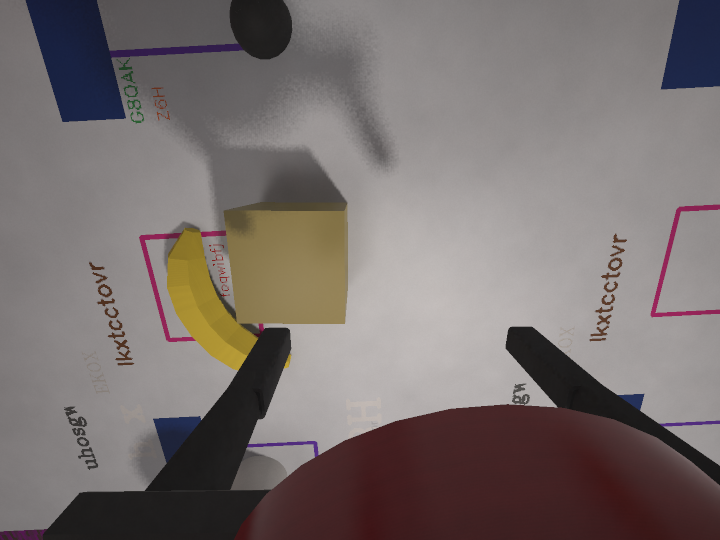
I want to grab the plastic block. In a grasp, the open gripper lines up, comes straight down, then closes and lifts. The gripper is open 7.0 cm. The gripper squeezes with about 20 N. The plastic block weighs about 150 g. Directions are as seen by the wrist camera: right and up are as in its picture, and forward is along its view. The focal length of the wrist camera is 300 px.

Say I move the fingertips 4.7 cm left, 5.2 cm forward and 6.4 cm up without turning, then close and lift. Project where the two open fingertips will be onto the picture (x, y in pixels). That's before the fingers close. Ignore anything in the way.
[221, 186] and [362, 186]

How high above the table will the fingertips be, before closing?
3.8 cm

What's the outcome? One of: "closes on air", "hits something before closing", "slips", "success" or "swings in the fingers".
closes on air
